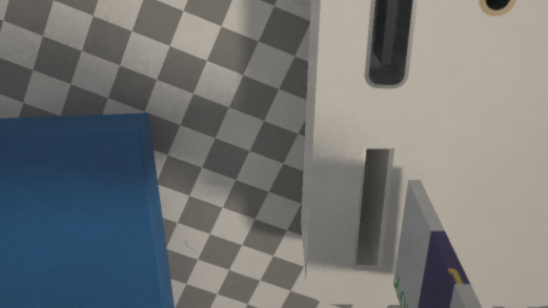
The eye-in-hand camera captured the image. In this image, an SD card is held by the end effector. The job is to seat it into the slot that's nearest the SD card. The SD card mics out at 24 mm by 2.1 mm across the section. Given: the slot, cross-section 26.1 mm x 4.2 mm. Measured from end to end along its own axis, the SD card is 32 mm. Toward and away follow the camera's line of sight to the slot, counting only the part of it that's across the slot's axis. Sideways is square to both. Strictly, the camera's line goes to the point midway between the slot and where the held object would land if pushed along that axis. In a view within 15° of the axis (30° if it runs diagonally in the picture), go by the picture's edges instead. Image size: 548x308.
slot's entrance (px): (372, 212)
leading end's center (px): (405, 233)
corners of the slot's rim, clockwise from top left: (367, 150), (390, 151), (377, 268), (356, 267)
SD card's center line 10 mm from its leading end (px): (423, 281)
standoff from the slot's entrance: 2.2 mm
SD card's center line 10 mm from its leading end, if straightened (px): (423, 279)
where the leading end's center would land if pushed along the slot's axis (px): (402, 224)
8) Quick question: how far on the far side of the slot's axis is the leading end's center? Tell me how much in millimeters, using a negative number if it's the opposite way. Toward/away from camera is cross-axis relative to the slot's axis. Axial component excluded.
4.7
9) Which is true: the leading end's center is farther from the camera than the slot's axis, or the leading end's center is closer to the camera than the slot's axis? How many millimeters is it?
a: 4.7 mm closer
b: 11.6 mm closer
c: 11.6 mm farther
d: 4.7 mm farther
d
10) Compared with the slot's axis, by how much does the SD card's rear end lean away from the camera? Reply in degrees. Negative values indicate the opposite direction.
2
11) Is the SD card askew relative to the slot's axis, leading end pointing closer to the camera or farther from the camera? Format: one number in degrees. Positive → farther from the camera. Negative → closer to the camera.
-2
